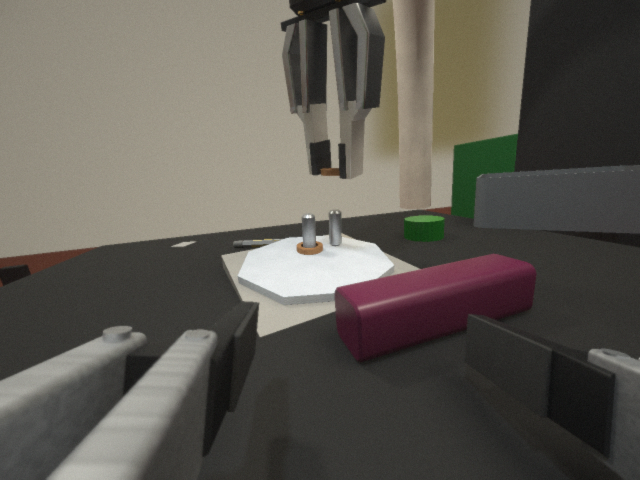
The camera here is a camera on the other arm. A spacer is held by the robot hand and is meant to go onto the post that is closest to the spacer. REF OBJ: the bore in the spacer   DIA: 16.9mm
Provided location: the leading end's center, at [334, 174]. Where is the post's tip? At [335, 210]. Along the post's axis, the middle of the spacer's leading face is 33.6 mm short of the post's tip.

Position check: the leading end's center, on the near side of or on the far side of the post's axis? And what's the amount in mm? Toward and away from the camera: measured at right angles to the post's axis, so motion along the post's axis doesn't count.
Can't tell exactly from this view: probably between 11.0 mm to the near side and 8.0 mm to the far side. A closer look or another angle would help.

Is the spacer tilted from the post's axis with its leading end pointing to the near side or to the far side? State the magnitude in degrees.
0°
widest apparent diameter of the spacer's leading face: 27 px
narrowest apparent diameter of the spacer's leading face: 2 px
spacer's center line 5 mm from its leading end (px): [334, 169]
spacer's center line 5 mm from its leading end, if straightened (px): [334, 169]
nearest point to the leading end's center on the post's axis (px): [334, 174]
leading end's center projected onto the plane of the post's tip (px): [334, 210]
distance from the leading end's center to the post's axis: 0.6 mm
